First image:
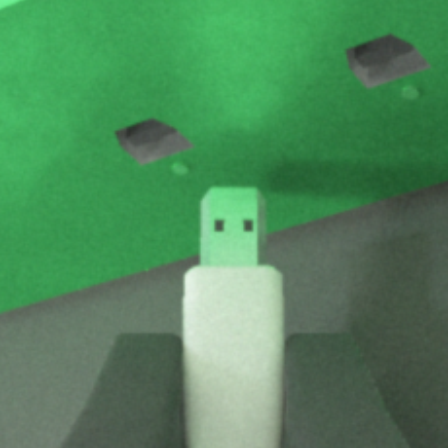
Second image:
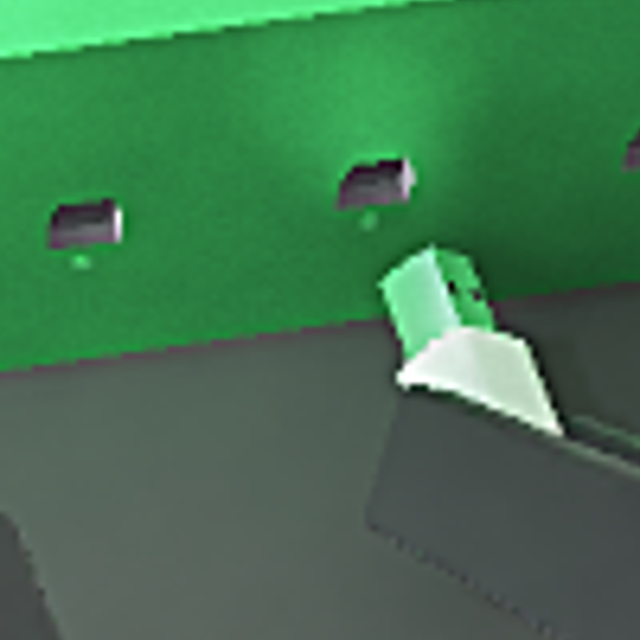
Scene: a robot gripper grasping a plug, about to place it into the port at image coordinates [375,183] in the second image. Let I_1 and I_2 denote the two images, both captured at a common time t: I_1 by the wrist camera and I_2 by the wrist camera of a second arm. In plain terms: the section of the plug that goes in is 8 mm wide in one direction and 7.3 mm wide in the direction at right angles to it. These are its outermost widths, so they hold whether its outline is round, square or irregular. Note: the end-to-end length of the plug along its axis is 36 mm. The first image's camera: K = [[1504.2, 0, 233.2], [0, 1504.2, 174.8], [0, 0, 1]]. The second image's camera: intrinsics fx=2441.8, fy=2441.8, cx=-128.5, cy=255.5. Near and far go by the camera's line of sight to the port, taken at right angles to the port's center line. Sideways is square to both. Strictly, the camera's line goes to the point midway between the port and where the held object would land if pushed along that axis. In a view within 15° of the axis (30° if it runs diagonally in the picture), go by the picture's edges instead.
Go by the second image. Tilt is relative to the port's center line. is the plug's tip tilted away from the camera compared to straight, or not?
no
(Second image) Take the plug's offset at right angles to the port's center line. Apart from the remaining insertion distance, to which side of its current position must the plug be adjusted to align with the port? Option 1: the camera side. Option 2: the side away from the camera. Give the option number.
1
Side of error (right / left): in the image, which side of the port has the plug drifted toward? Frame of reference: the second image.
Right
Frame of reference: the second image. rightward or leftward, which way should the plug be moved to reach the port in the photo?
leftward
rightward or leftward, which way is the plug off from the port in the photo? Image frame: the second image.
rightward
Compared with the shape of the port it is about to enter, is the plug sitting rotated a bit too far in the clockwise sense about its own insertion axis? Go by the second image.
Yes
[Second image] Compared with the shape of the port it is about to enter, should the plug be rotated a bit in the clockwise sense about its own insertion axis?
No
